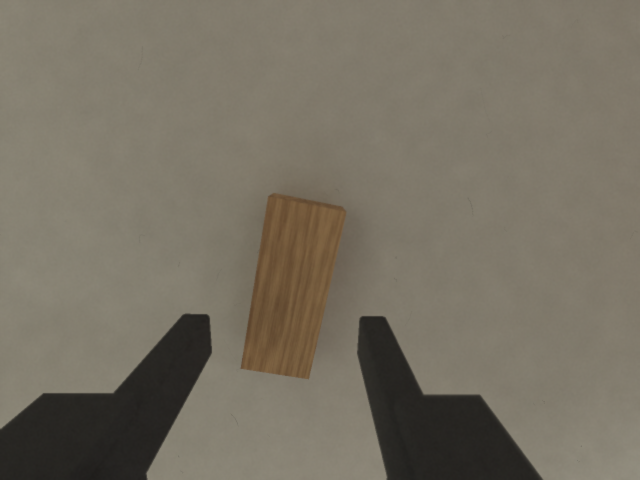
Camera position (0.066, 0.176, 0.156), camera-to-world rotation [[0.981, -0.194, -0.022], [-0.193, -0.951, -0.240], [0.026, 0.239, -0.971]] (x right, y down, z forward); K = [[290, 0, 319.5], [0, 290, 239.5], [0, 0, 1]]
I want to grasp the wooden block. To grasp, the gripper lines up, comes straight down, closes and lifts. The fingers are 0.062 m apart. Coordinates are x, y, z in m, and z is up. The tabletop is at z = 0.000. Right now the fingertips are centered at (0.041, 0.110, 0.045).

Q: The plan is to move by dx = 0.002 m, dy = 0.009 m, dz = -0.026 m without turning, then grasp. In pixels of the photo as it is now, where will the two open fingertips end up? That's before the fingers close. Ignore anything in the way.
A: (228, 289) and (351, 291)

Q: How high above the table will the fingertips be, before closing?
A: 0.019 m

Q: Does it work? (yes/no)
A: no
